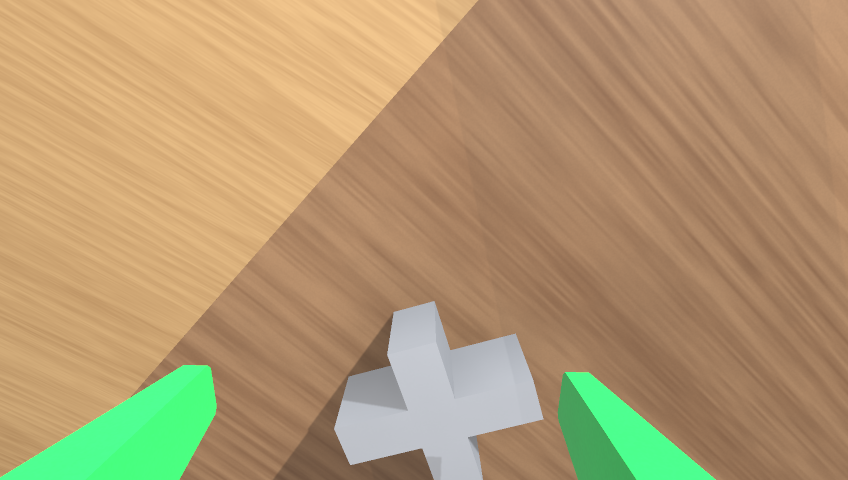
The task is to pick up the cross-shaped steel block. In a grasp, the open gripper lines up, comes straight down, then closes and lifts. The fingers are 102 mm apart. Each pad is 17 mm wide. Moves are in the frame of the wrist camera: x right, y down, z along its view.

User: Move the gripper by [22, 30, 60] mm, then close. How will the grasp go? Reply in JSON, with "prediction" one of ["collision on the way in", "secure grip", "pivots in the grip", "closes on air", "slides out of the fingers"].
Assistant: {"prediction": "secure grip"}

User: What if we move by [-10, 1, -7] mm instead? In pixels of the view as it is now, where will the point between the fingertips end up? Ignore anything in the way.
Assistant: [349, 401]

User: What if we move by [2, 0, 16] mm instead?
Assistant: [398, 374]

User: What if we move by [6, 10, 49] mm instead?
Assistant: [412, 373]
